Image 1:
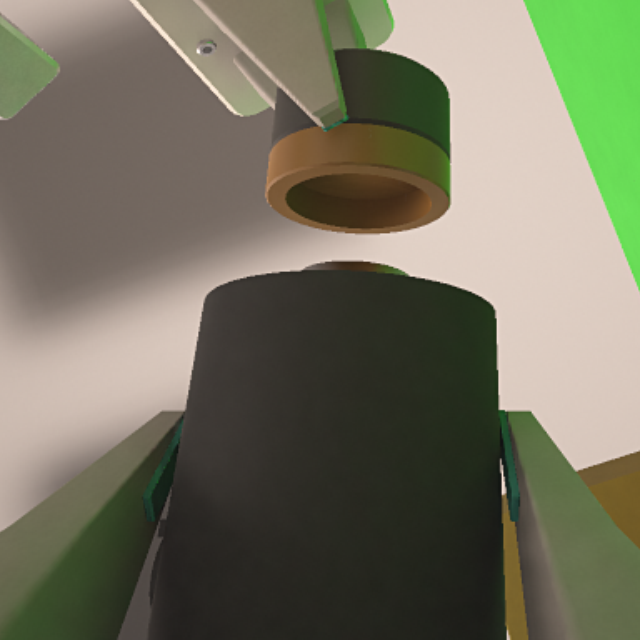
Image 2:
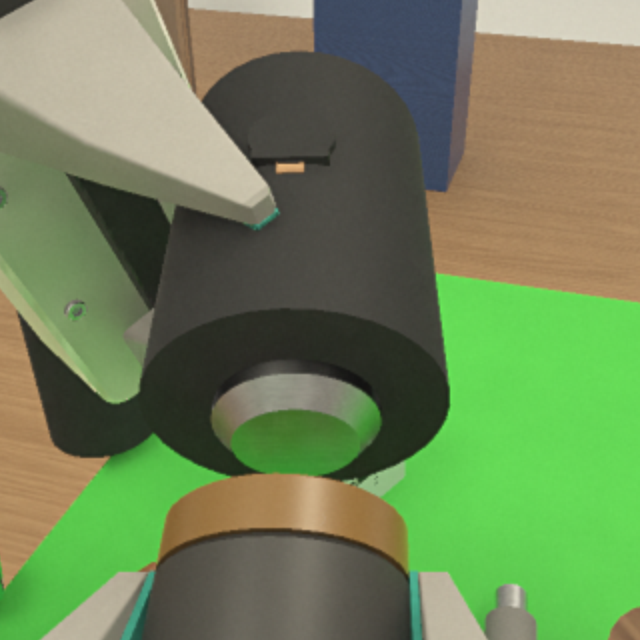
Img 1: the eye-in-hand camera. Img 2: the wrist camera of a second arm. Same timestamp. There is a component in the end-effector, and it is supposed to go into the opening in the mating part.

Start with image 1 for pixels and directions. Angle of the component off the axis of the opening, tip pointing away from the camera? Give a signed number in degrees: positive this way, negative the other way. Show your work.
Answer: Tip at x=355, y=279
50 mm back along its center line: x=334, y=604
If it were straight, that would be at x=339, y=602
The difference has a component of 2.6 px toward the camera
At about 1.32 px/mm, that's 2.6 / 1.32 = 2.0 mm
Its rear end leans asin(2.0 / 50) = 2° that way, so its tip points away from the camera
=> 2
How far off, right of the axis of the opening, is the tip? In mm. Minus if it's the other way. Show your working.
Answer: Tip at x=355, y=279, opening at x=359, y=204
Gap along the axis ≈ 14.7 mm
Pushed straight in, it lands at x=359, y=204
Its miss has a component of 0.1 px right
Scale that way ≈ 5.27 px/mm
Offset = 0.1 / 5.27 = 0.0 mm
=> 0.0
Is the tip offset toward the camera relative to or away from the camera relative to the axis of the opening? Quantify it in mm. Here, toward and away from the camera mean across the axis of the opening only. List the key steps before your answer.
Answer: Image 1: tip at x=355, y=279, opening at x=359, y=204
Image 2: tip at x=296, y=445, opening at x=288, y=532
Let g be the gap along the axis, d the offset away from image 1's camera, and s the offset to the right in image 1
s ≈ 0.0 mm
In image 1 it looks 13.7 mm out along the axis: 0.93 g + 0.37 d = 13.7
In image 2 it looks 0.1 mm across the axis (right is positive): 0.91 d + 0.41 s = 0.1
Solving: g = 14.7 mm, d = 0.1 mm
=> Away, 0.1 mm
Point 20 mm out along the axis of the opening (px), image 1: x=354, y=307
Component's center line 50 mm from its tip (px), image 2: x=303, y=230
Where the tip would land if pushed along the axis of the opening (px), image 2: x=288, y=532
